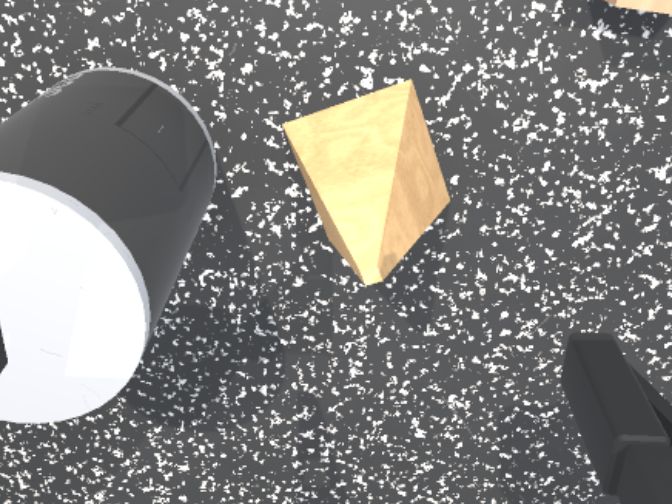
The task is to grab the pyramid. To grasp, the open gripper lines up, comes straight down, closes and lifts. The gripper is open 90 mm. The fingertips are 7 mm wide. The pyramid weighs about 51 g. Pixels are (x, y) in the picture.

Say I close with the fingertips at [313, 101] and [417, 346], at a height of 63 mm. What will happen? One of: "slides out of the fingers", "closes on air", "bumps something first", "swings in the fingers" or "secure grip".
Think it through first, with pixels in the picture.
Way in: clear.
The fingers overlap it by 26 mm from their tips.
Width at the pads: 18 mm
Once gripped, the pads press on it about 15° from head-on.
Weight: about 51 g
Center of mass: [368, 187], 0 mm horizontally from the middle of where it's gripped
The pads can hold that.
Answer: secure grip
